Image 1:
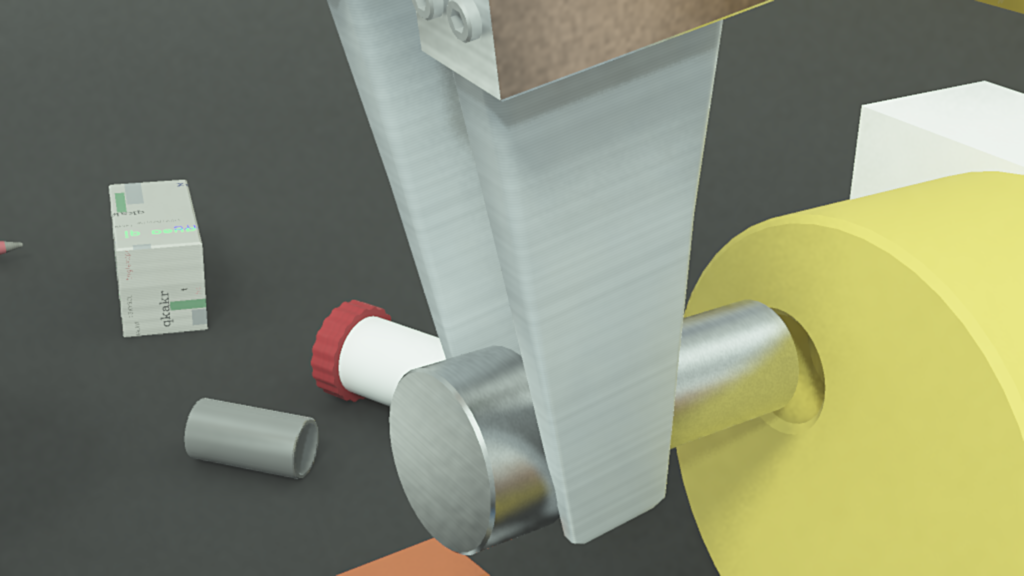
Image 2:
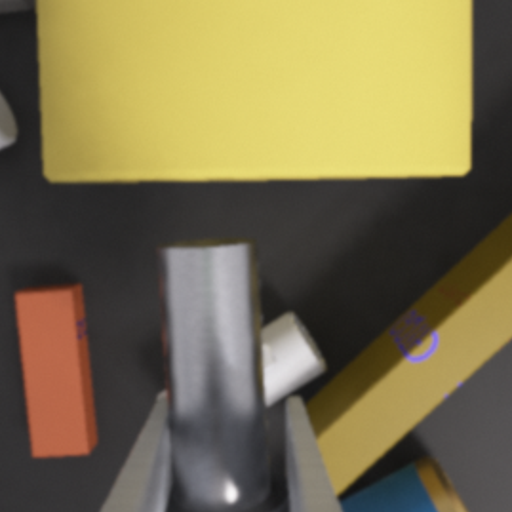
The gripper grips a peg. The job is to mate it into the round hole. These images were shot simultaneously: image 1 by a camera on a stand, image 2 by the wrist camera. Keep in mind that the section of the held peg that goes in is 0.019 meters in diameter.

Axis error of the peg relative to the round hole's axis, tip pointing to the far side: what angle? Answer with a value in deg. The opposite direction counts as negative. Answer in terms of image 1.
2

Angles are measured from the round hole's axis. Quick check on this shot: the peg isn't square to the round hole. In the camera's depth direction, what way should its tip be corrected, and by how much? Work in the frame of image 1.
Toward the camera, 2°

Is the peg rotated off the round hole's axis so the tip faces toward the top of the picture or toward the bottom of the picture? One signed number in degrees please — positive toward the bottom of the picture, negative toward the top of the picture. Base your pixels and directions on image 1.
-1

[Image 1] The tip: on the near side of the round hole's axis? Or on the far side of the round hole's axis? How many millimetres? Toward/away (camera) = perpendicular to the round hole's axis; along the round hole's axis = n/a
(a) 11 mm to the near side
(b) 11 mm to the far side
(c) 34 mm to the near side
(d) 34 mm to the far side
a
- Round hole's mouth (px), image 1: (779, 371)
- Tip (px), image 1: (757, 355)
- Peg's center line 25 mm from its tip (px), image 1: (640, 394)
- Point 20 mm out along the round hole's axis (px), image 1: (690, 398)
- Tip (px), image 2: (207, 243)
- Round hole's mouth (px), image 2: (178, 179)
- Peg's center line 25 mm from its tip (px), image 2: (215, 372)
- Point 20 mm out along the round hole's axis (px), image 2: (180, 277)
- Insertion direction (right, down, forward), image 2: [-0.02, -1.00, -0.07]
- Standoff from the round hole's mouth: 12 mm
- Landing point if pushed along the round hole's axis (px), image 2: (205, 178)
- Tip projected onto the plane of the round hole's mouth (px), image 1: (812, 339)
